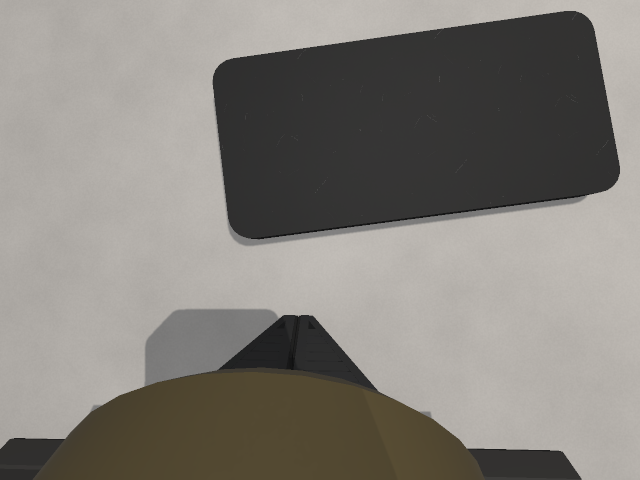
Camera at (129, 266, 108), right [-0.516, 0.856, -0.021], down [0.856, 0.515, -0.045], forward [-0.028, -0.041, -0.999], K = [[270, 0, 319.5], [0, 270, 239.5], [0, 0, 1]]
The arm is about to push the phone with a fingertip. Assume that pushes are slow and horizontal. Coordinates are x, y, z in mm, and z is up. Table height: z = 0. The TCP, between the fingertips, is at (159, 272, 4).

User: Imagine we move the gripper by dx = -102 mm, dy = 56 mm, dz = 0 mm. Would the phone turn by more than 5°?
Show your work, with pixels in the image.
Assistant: The push goes from (298, 327) to (561, 174).
In the image, it goes mostly right.
The center of mass is at (408, 128).
The push's line passes below the center of mass.
Pushing right, below the center of mass, turns it counterclockwise.
Answer: Yes

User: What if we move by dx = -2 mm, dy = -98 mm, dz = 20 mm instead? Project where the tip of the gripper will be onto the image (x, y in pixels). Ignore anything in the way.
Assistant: (36, 178)
